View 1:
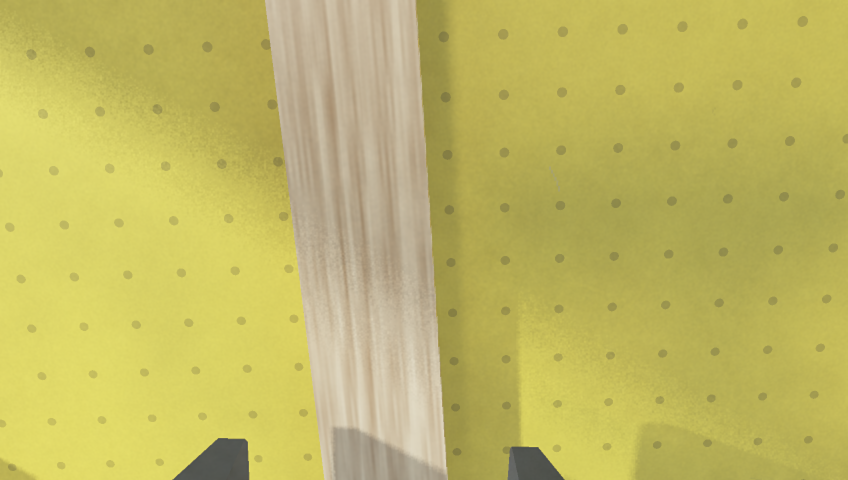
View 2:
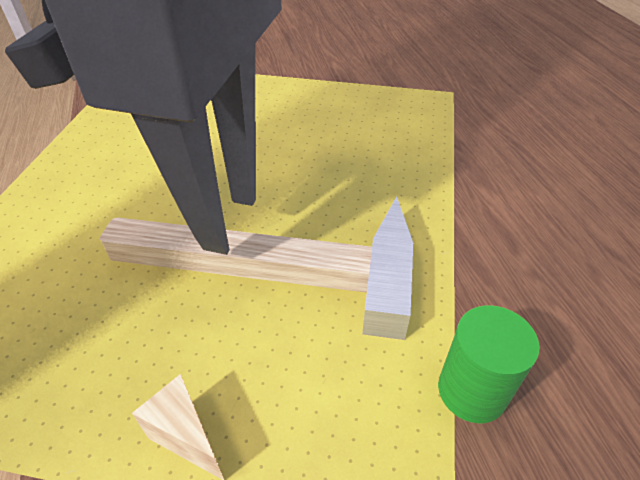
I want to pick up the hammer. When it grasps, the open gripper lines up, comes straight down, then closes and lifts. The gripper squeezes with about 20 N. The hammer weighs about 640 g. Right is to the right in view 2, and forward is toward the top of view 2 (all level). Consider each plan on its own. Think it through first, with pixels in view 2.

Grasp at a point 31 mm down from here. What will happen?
Open fingertips: (224, 278) and (247, 233)
Their height above the table: 9 mm
Way in: clear.
The fingers overlap it by 13 mm from their tips.
Width at the pads: 27 mm
Once gripped, the pads press on it about 5° from head-on.
Weight: about 640 g
Center of mass: (372, 270), 104 mm horizontally from the middle of where it's gripped
That's more twist than the pads can resist.
Answer: It swings in the fingers, since they grip too far from its center of mass.

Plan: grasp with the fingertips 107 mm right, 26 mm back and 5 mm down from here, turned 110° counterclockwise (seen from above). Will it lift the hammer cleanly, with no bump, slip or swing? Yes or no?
Open fingertips: (349, 259) and (416, 254)
Their height above the table: 35 mm
Way in: clear.
Between the pads: nothing. They close 6 mm short of it.
Answer: No
